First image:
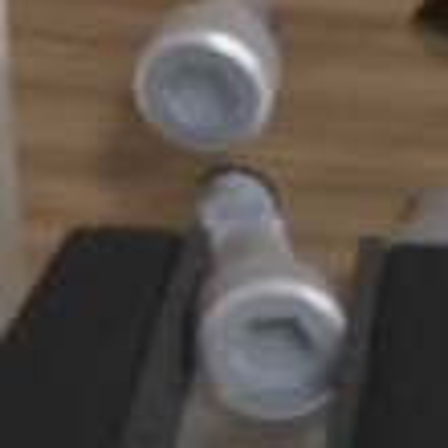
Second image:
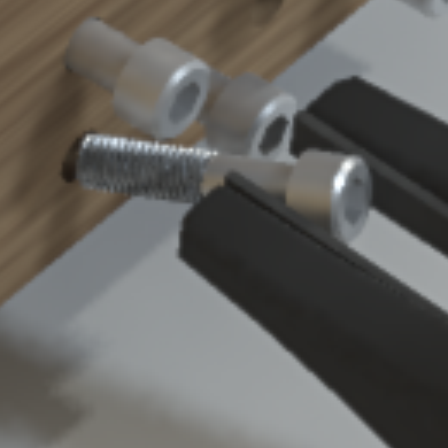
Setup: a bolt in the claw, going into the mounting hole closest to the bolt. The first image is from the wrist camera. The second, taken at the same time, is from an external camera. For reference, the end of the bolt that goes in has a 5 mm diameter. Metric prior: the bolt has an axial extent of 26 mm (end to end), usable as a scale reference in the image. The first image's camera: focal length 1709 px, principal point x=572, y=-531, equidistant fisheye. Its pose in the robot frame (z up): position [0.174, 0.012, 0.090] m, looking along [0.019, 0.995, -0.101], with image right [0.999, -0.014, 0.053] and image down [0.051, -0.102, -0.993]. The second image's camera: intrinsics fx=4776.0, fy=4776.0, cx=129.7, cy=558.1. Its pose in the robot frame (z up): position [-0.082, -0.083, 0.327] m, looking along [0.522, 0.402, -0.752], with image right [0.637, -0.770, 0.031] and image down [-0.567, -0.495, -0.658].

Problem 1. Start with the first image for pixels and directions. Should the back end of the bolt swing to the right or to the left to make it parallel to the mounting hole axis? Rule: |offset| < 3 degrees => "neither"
left
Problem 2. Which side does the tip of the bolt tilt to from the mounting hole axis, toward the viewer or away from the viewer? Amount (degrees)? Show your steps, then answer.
Tip at x=235, y=208
20 mm back along its center line: x=263, y=312
If it were straight, that would be at x=176, y=387
The difference has a component of 85.9 px toward the viewer
At about 14.27 px/mm, that's 85.9 / 14.27 = 6.0 mm
Its back end leans asin(6.0 / 20) = 17° that way, so its tip points away from the viewer
Answer: 17 degrees away
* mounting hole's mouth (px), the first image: x=237, y=200
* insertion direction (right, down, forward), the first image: [-0.01, -0.10, 0.99]
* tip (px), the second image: x=88, y=160
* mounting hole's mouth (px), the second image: x=80, y=156
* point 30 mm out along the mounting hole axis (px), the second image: x=347, y=316
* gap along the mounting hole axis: 0.9 mm
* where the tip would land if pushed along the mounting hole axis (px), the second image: x=80, y=156
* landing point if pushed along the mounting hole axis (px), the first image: x=237, y=201
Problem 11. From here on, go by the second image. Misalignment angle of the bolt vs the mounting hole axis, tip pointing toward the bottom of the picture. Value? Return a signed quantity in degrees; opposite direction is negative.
20
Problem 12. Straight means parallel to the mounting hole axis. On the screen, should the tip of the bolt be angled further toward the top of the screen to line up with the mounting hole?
Yes
